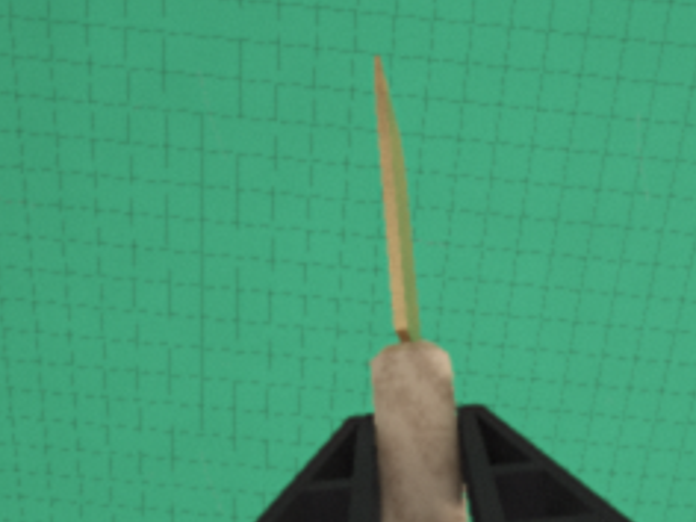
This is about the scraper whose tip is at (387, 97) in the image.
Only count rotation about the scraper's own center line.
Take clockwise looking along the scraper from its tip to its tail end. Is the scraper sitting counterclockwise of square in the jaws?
no
